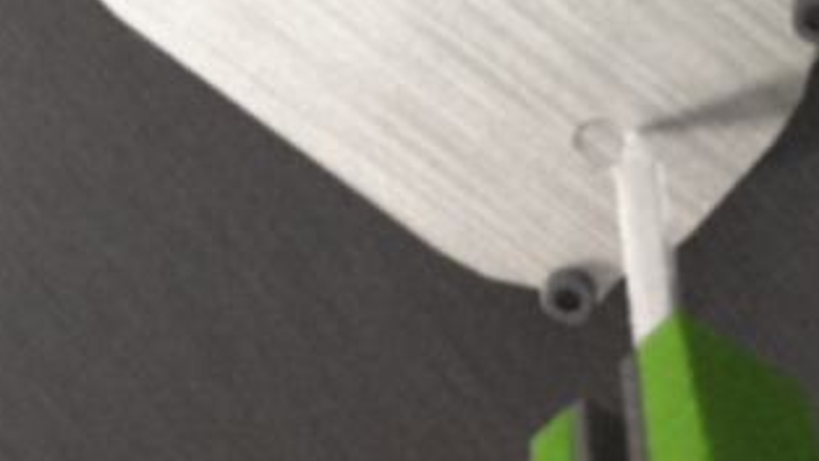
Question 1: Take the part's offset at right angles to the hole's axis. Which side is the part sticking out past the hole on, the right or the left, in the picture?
right

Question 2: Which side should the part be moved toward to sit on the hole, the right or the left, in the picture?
left

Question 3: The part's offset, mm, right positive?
2.8 mm

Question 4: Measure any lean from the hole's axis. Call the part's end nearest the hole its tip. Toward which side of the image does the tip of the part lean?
Left

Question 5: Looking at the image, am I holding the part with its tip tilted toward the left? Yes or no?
Yes

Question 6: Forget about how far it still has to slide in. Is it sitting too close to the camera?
Yes

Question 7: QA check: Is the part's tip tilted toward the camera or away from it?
The tip is tilted 7° toward the camera.

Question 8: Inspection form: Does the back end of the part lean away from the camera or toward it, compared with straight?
The back end leans 7° away from the camera.
